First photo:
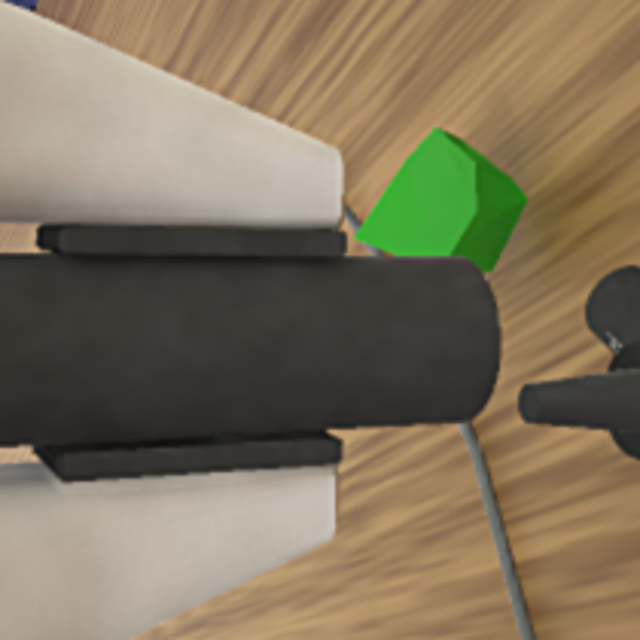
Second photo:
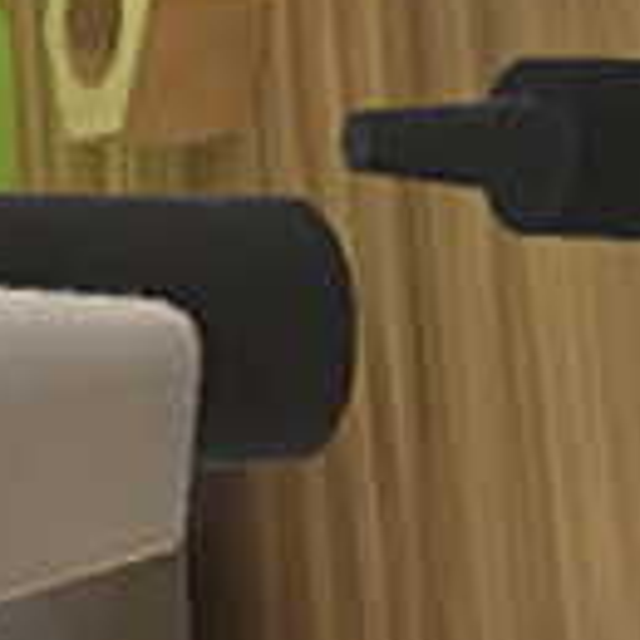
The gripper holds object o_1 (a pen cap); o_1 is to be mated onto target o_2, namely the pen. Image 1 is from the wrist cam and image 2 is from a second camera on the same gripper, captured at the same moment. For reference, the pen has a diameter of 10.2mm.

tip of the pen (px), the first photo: [528, 403]
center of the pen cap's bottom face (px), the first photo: [461, 339]
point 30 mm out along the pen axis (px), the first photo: [137, 412]
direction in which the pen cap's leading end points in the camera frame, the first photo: [0.91, 0.01, 0.42]
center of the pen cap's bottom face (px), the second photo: [294, 328]
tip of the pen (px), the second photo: [355, 141]
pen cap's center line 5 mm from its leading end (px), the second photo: [207, 330]
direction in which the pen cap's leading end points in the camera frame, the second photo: [0.91, 0.01, 0.42]
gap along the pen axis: 0 mm
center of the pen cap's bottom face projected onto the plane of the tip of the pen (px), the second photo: [299, 328]
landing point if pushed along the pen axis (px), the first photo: [464, 339]
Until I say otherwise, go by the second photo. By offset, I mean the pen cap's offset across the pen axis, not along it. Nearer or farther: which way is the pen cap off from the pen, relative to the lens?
Farther
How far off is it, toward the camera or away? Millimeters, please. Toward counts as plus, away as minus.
-6 mm
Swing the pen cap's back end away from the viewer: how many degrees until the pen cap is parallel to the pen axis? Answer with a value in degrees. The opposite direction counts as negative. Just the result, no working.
1
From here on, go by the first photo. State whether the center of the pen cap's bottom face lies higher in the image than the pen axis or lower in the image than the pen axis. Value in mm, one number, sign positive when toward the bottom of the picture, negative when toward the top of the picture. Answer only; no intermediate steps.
-5
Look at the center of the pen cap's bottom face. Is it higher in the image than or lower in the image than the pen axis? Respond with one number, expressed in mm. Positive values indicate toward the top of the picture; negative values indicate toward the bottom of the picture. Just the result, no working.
5
